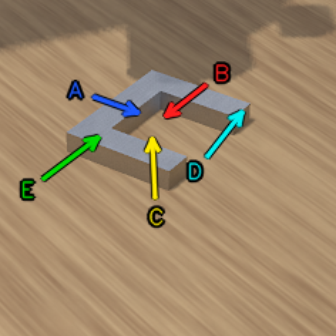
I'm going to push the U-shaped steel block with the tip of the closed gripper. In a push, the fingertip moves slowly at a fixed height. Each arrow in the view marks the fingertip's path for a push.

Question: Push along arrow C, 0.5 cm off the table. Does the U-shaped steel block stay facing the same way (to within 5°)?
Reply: No
